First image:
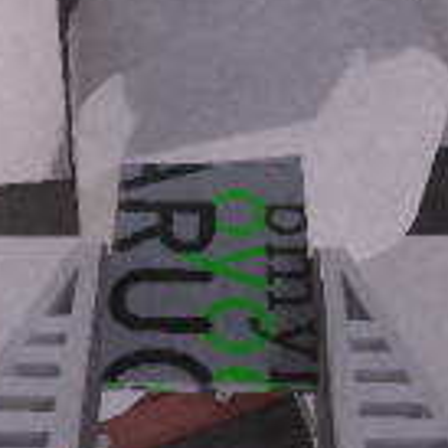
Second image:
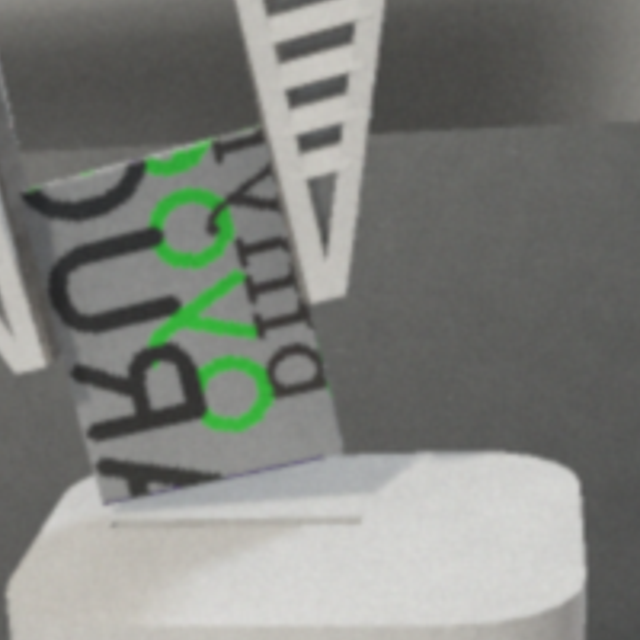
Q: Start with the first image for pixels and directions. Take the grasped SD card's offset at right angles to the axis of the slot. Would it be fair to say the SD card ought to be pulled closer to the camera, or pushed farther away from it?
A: pushed
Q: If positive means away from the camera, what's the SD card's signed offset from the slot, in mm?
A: -4.0 mm
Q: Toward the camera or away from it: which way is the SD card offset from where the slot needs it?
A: Toward
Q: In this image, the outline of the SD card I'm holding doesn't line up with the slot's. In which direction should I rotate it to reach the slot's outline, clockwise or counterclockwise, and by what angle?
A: Clockwise, 3°.
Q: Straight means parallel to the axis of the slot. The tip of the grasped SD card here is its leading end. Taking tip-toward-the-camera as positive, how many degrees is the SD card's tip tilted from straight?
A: -3 degrees
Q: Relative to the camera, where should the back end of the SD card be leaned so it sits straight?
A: Away from the camera
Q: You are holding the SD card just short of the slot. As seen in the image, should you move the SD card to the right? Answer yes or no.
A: Yes
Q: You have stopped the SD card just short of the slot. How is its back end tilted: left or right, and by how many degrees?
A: Left, 10°
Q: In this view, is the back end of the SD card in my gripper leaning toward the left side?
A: Yes
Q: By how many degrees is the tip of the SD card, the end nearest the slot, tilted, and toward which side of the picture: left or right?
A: 10° to the right
